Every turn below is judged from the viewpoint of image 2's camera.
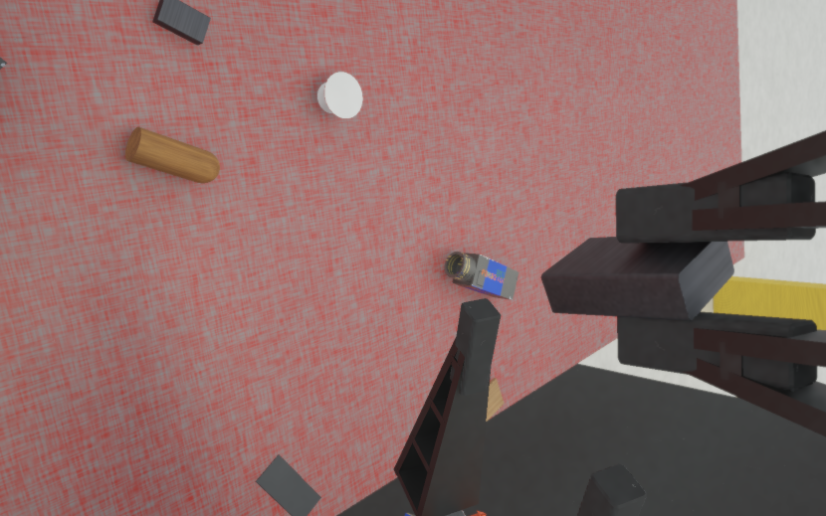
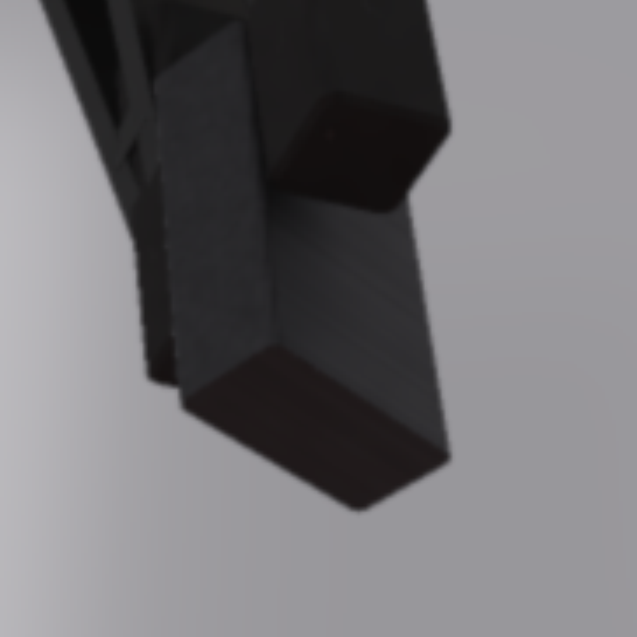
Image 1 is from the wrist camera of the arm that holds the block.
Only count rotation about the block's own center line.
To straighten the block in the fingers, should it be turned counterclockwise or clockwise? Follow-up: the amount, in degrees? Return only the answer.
24 degrees counterclockwise

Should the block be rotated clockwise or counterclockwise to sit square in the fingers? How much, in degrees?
24 degrees counterclockwise

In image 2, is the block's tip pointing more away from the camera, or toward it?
Toward
